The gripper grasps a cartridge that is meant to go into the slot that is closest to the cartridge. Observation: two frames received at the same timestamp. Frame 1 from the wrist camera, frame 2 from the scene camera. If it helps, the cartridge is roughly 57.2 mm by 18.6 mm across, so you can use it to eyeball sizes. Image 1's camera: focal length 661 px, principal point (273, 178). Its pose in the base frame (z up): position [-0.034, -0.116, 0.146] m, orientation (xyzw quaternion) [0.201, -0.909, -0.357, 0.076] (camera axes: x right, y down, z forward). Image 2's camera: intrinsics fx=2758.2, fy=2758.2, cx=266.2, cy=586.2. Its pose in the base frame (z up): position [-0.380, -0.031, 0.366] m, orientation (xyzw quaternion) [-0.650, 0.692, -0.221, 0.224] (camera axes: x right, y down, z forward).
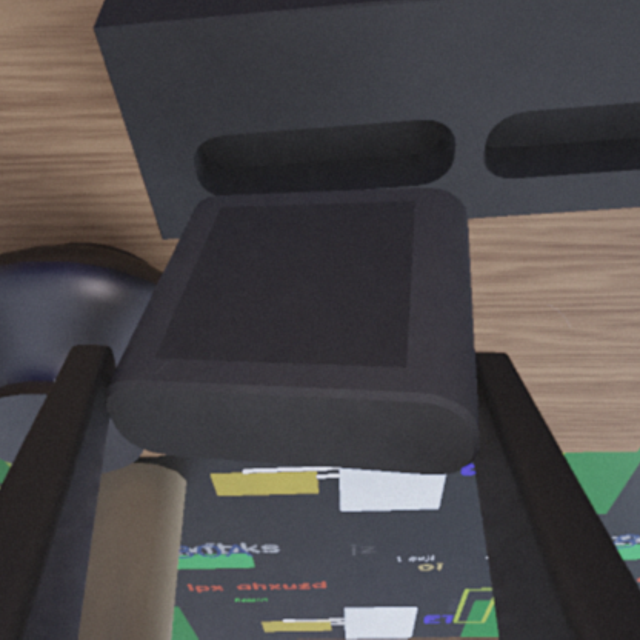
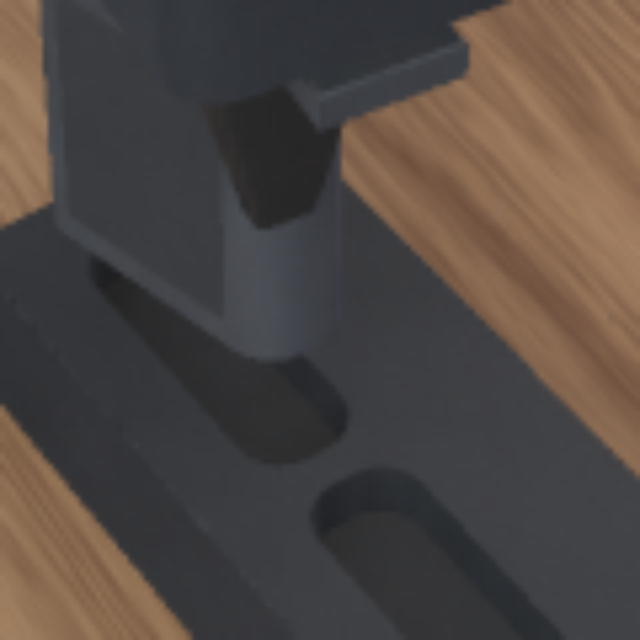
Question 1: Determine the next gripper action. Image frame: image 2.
Tilt the cartridge's tail end 13 degrees nearer to the camera, pivoting on its leading end. Roll it 6 degrees clockwise, as seen from its tail end. Move the cartridge 2.9 mm to the right and 0.9 mm further from the camera. Then push it straight in.
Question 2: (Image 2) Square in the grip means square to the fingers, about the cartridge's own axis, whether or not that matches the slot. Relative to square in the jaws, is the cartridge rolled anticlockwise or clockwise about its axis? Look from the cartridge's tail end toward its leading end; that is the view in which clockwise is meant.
Anticlockwise
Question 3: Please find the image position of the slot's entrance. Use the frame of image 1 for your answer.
(323, 161)
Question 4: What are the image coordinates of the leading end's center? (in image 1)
(324, 225)
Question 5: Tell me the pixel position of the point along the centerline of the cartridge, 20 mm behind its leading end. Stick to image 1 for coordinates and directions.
(309, 293)
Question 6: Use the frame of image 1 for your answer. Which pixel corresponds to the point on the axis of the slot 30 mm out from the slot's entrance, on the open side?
(331, 265)
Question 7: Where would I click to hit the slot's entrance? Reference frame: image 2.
(215, 338)
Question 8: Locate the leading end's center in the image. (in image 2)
(193, 272)
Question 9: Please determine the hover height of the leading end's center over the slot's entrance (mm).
16.8
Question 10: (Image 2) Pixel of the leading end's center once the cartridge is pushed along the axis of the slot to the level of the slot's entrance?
(197, 344)
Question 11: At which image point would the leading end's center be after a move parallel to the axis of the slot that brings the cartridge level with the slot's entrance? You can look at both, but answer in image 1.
(321, 171)
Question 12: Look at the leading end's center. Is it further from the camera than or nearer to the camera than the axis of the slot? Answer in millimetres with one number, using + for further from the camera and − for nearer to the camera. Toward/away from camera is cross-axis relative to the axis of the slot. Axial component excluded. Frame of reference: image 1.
2.9
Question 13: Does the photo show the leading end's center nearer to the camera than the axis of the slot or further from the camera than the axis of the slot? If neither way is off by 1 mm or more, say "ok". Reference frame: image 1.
Further
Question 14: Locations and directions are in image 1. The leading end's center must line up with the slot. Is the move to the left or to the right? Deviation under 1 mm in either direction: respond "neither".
neither
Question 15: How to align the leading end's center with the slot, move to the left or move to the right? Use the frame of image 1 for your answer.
Right
